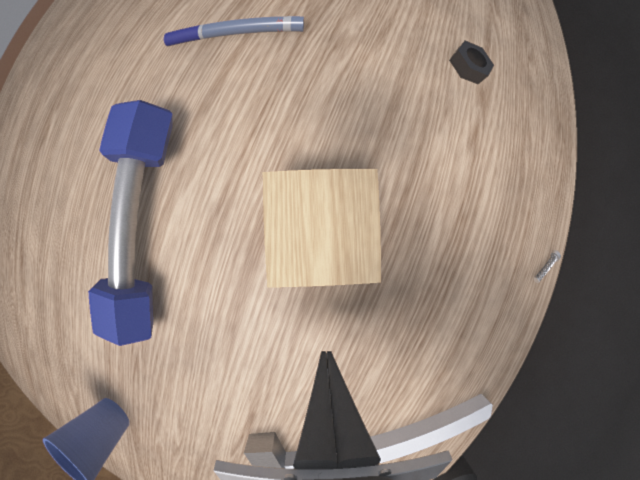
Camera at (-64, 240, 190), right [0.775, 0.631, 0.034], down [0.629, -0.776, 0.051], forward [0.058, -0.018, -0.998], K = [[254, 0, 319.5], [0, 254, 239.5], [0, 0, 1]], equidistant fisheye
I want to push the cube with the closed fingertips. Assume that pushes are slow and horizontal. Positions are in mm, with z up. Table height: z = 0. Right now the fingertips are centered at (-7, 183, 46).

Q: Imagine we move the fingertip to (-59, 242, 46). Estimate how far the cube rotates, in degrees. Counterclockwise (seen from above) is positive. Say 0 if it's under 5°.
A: 0

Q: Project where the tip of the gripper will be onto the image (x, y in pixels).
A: (321, 231)

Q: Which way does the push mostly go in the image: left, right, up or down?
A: up

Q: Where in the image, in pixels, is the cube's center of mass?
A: (320, 227)

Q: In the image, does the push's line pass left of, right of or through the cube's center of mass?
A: Through it
